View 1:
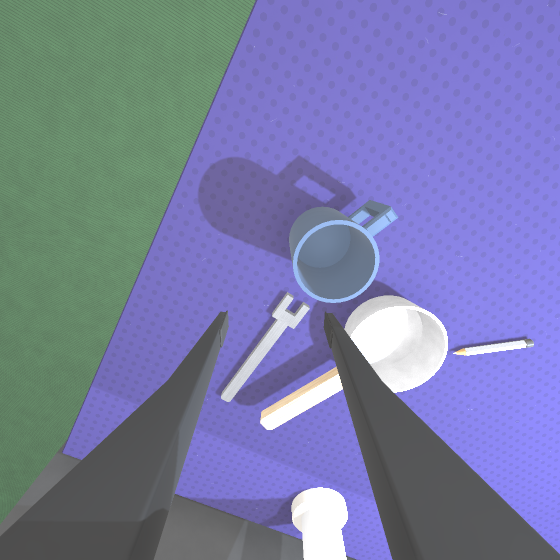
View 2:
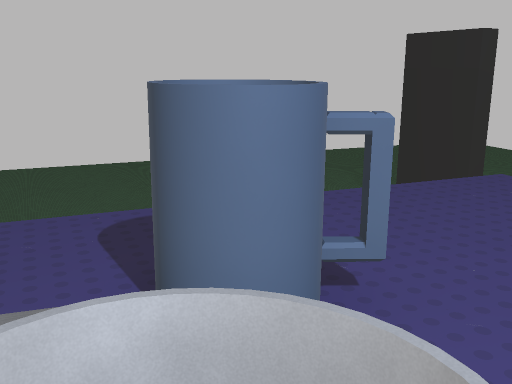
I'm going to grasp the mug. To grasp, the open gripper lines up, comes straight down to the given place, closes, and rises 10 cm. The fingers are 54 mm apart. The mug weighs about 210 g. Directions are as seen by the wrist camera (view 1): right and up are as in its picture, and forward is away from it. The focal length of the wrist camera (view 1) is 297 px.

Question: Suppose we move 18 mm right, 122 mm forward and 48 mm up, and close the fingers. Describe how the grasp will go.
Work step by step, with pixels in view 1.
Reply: Open fingertips: [268, 253] and [323, 254]
Their height above the table: 54 mm
Way in: clear.
The fingers overlap it by 41 mm from their tips.
Width at the pads: 4 mm
Once gripped, the pads press on it about 10° from head-on.
Weight: about 210 g
Center of mass: [331, 244], 40 mm horizontally from the middle of where it's gripped
The pads can hold that.
Answer: It's held firmly, and lifts cleanly.
